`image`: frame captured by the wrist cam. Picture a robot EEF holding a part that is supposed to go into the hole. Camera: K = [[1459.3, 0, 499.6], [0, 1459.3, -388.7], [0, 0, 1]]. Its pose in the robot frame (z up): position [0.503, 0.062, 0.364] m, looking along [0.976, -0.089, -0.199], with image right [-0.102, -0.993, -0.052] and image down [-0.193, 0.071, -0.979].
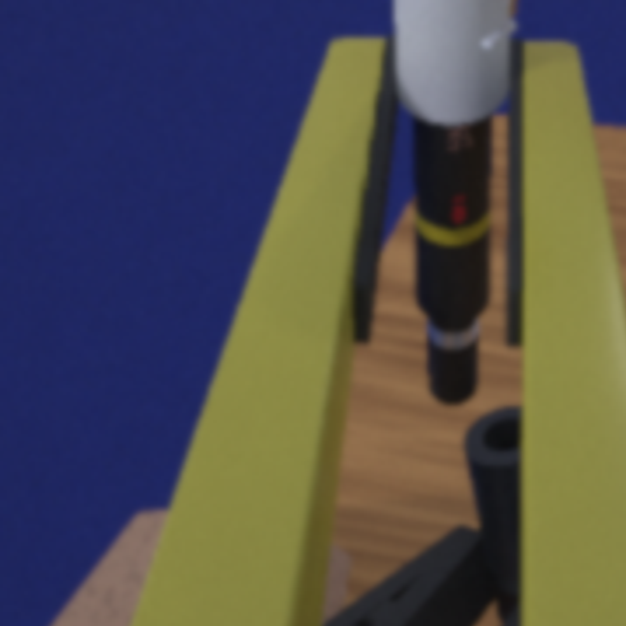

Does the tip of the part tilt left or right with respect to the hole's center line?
left

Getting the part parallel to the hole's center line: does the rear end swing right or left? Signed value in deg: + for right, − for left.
-9

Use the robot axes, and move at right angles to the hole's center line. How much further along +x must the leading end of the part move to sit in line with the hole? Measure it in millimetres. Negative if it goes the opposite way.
3.5

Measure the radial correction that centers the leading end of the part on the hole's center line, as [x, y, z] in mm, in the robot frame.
[3.5, -5.2, 0.2]

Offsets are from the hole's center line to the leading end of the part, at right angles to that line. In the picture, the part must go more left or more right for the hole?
More right

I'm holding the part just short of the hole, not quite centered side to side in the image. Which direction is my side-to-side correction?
Rightward.

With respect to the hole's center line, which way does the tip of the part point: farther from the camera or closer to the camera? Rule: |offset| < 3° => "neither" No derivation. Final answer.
farther

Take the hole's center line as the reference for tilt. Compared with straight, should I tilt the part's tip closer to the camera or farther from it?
Closer to the camera.

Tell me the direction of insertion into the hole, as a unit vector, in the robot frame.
[-0.12, -0.12, -0.98]

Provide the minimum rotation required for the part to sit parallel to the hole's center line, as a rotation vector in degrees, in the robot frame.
[-10, 17, -1]

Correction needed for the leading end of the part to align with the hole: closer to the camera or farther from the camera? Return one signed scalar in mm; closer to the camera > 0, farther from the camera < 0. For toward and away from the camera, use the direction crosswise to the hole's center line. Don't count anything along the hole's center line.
-3.2

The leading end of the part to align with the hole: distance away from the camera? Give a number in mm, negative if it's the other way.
3.2
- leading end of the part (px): (452,385)
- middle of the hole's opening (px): (507,434)
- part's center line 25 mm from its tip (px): (452,225)
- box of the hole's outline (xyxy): [481, 417, 532, 452]
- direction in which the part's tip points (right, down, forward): [-0.01, 0.94, 0.35]
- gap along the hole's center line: 10.1 mm
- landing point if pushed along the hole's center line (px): (468,461)
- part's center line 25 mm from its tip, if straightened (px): (414,193)
